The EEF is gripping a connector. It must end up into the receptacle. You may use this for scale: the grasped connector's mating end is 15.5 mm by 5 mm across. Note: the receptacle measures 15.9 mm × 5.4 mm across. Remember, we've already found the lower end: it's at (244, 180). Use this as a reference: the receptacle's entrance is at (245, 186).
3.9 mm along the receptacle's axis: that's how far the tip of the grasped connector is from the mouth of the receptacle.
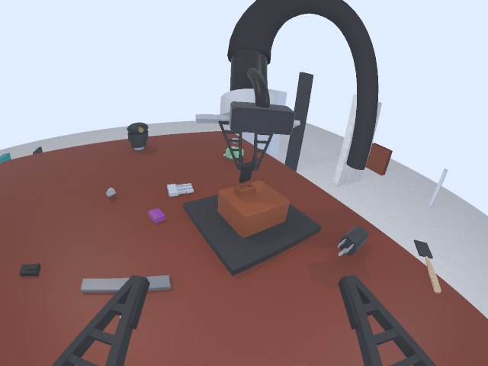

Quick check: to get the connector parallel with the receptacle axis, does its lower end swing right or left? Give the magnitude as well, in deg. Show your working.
Lower end at (244, 180)
20 mm back along its center line: (247, 169)
If it were straight, that would be at (246, 166)
The difference has a component of 1.3 px right
At about 0.79 px/mm, that's 1.3 / 0.79 = 1.6 mm
Its rear end leans asin(1.6 / 20) = 5° that way, so its lower end points left
Final answer: Right, 5 degrees
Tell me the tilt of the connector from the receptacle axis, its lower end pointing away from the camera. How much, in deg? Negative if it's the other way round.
18
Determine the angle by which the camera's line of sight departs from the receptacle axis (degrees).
62 degrees
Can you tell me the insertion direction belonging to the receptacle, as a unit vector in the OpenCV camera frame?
[-0.10, 0.88, 0.46]
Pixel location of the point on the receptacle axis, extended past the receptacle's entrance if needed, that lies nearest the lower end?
(245, 183)
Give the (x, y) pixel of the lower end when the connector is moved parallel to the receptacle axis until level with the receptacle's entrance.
(244, 183)
